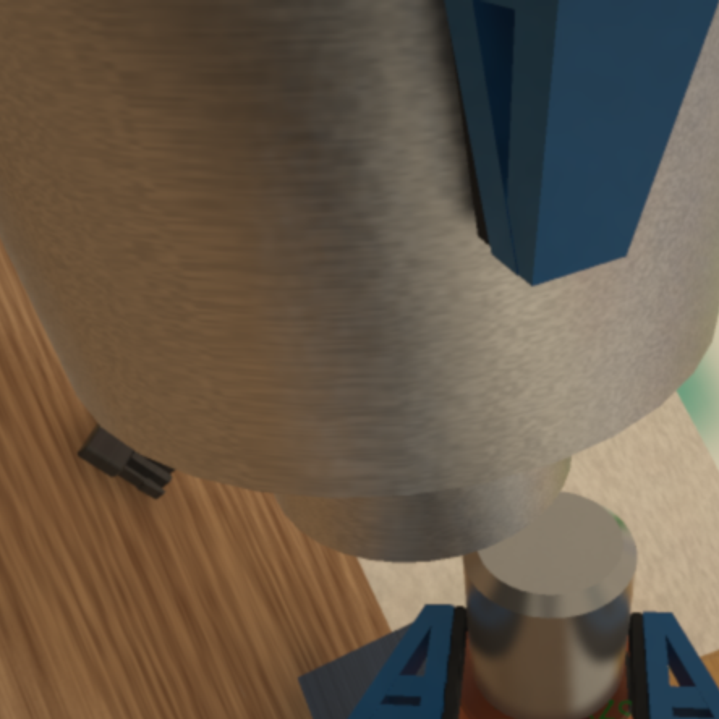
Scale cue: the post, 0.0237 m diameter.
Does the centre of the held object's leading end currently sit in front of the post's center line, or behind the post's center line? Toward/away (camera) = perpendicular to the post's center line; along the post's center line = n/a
in front
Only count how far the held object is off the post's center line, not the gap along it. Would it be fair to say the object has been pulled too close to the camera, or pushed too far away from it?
pulled
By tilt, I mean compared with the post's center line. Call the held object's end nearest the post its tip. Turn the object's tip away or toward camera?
toward
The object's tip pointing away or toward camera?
away
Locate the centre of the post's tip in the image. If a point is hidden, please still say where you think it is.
[549, 538]
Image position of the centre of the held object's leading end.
[423, 450]
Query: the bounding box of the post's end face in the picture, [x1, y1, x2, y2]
[476, 490, 623, 594]
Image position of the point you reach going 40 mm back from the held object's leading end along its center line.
[375, 62]
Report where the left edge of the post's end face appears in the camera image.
[476, 541]
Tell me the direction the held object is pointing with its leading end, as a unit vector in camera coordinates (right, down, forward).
[0.02, 0.75, 0.66]
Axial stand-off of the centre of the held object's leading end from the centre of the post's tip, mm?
20 mm
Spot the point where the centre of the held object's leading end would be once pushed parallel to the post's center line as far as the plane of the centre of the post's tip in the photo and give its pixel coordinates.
[436, 574]
